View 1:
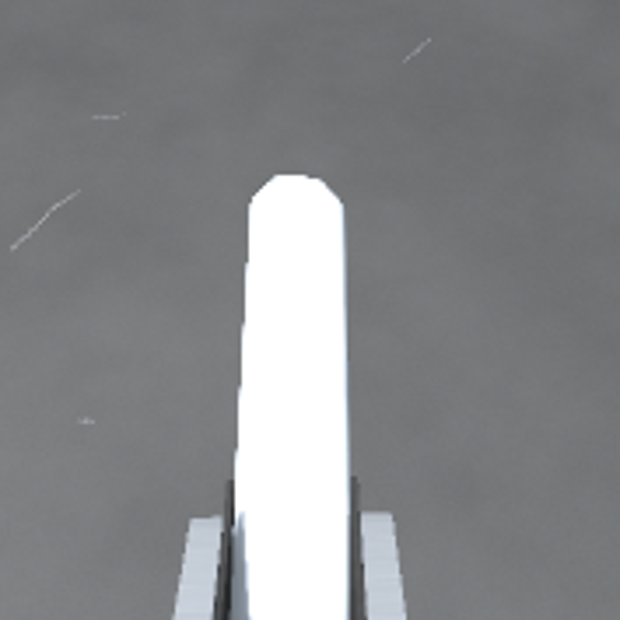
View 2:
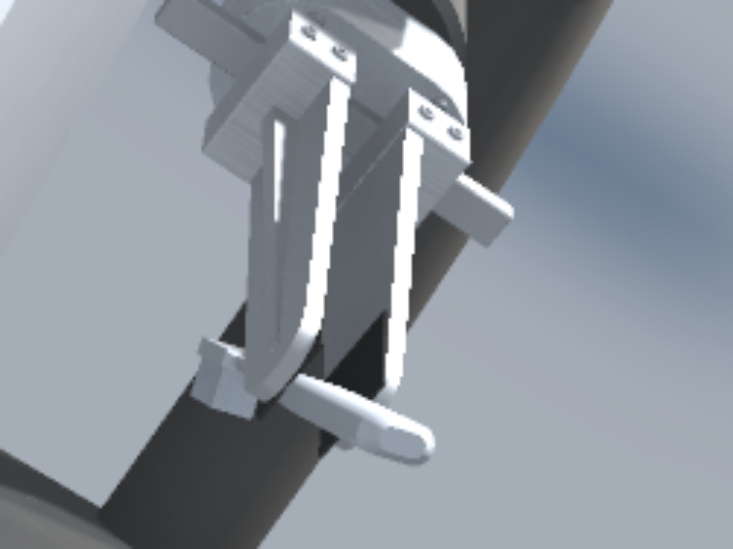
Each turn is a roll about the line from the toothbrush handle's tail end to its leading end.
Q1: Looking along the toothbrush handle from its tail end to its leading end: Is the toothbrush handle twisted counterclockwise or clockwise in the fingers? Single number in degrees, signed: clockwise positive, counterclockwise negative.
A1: 14
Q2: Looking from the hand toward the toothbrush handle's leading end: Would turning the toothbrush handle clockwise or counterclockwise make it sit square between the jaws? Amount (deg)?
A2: Counterclockwise, 14 degrees
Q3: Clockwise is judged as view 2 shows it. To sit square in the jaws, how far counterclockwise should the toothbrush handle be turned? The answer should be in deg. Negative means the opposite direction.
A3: -14
